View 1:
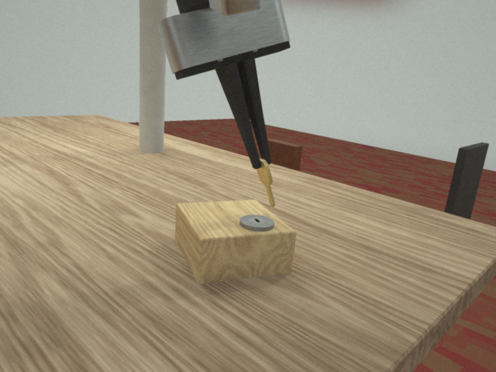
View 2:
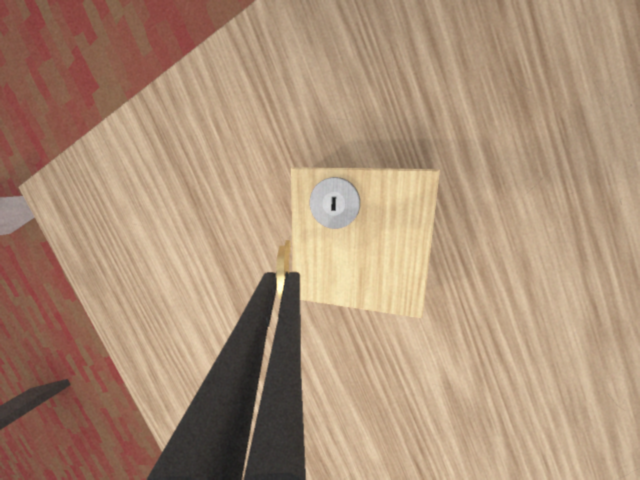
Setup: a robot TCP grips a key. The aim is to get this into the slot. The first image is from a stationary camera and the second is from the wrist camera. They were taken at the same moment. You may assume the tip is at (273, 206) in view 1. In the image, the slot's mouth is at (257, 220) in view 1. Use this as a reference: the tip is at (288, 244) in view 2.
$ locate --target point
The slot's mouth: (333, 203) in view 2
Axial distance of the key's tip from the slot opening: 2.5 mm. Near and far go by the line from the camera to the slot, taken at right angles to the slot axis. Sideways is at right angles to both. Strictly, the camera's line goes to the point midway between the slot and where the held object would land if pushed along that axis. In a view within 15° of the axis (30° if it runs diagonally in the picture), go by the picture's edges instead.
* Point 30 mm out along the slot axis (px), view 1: (260, 189)
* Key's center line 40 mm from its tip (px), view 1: (262, 168)
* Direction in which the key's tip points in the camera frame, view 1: [0.27, 0.93, 0.25]
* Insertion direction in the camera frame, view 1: [-0.08, 0.96, 0.28]
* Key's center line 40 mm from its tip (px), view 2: (282, 274)
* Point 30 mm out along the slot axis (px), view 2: (319, 210)
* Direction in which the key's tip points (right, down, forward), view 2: [-0.02, -0.40, 0.92]
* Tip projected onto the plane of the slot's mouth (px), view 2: (290, 243)
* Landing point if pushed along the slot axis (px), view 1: (272, 208)

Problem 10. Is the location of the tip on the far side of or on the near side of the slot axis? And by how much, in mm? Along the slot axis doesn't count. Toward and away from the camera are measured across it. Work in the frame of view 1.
Far side, 38 mm

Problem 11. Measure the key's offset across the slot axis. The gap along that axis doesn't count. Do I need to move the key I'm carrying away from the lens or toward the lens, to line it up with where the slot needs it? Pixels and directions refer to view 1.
I need to move it toward the lens.

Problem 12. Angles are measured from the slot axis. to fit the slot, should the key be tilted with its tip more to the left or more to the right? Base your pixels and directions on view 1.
left

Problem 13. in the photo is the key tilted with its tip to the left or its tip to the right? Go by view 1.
right

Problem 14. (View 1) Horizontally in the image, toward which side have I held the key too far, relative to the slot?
The right.

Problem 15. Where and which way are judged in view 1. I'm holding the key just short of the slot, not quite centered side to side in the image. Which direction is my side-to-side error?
Rightward.
